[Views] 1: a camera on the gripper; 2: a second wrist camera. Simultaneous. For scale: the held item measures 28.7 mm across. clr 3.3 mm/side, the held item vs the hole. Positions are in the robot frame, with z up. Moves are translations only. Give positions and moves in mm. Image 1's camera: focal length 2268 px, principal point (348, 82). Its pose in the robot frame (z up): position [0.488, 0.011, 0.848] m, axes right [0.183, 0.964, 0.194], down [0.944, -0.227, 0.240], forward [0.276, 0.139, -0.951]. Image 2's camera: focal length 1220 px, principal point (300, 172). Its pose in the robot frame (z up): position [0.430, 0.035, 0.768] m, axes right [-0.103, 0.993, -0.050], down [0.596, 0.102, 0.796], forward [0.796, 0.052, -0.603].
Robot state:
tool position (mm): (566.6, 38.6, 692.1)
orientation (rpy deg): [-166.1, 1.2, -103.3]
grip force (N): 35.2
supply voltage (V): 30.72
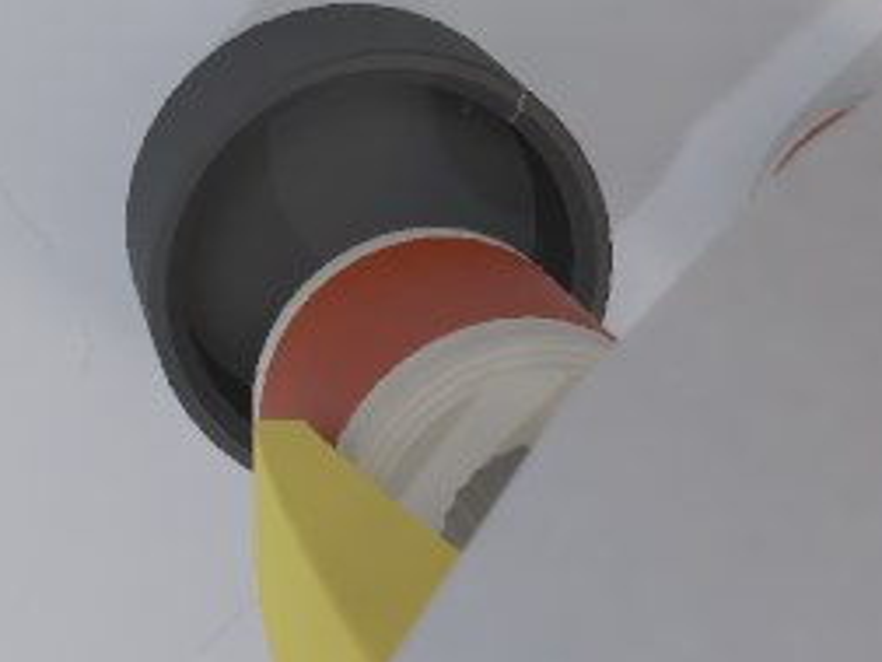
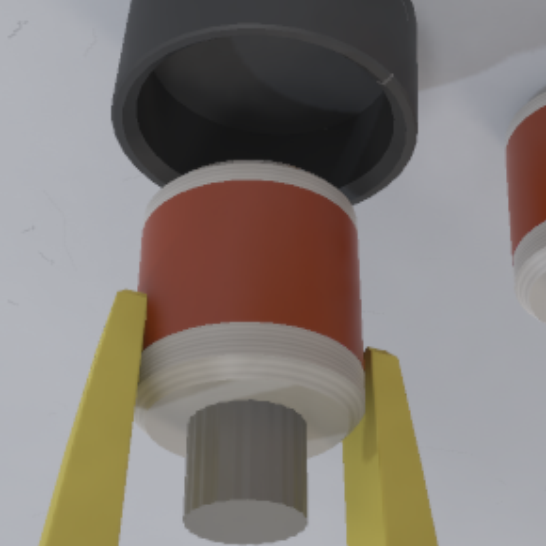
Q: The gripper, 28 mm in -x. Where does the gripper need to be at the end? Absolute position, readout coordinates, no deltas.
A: (538.6, 38.6, 692.1)
